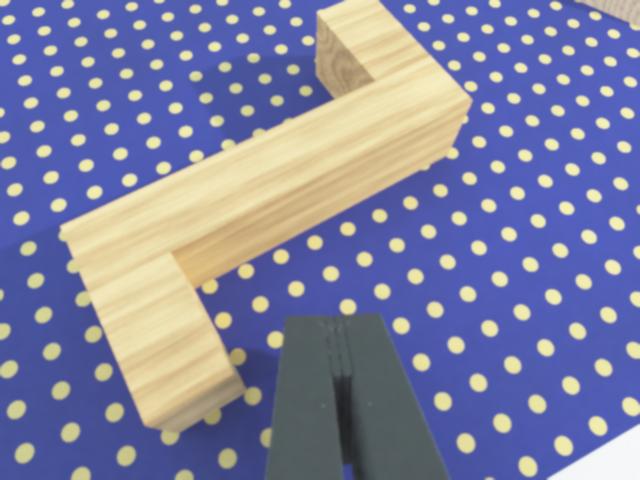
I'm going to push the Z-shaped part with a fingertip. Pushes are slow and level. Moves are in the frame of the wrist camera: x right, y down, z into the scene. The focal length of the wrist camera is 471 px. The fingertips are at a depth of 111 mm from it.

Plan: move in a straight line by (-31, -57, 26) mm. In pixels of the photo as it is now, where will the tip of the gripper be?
(225, 138)

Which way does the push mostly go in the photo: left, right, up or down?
up

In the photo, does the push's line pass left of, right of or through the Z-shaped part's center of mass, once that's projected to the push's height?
Left of it

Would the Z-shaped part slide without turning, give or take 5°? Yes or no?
No
